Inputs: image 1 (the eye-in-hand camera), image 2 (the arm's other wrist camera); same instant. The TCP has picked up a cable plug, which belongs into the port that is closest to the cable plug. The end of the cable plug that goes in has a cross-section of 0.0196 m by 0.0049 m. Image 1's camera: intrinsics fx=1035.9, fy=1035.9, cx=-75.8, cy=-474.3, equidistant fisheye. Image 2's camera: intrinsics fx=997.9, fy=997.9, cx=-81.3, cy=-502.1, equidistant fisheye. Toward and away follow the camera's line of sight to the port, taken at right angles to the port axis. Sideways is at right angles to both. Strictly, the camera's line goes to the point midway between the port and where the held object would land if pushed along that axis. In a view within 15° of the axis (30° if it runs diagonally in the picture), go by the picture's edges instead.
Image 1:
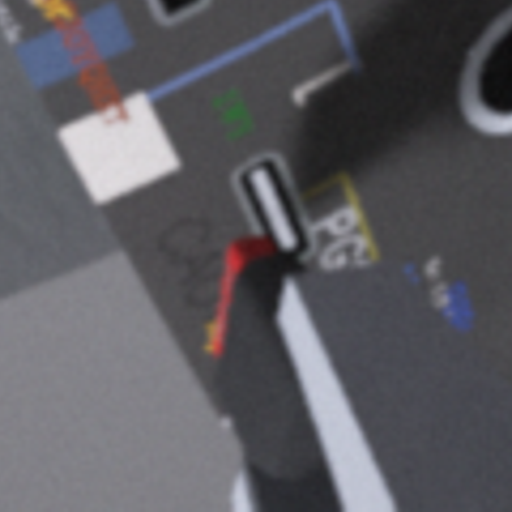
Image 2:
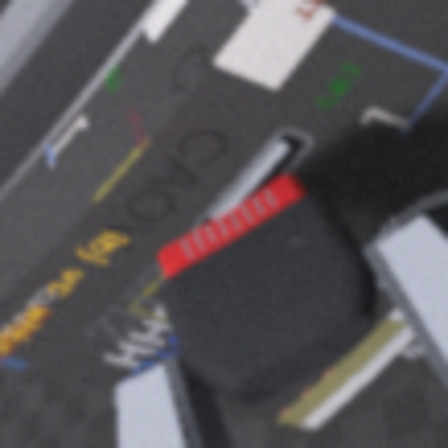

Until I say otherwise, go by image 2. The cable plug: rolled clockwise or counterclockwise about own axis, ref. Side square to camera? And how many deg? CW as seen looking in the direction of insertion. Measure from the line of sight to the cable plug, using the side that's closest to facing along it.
Counterclockwise, 7.8°

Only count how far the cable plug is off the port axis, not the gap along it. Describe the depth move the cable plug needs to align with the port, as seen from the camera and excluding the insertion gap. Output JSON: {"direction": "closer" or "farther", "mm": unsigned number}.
{"direction": "farther", "mm": 7.6}

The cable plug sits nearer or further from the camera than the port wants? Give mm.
Nearer, 7.6 mm.

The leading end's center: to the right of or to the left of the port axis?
Left

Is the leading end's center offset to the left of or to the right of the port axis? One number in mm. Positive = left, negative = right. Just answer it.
+4.4

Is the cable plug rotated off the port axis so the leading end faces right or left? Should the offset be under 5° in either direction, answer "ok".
ok

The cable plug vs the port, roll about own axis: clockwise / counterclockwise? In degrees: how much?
Clockwise, 24.8°

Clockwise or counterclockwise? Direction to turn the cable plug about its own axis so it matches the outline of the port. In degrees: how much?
Counterclockwise, 24.8°
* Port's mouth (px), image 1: [276, 213]
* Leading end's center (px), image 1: [240, 294]
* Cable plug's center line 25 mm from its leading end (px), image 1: [311, 427]
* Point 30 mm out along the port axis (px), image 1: [363, 357]
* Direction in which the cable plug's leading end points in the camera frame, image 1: [-0.05, 0.04, 1.00]
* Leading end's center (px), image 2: [231, 222]
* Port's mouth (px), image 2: [252, 188]
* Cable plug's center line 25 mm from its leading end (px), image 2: [301, 357]
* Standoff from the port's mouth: 11.4 mm
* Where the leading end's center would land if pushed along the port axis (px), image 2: [206, 170]
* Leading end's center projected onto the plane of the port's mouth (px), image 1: [214, 242]
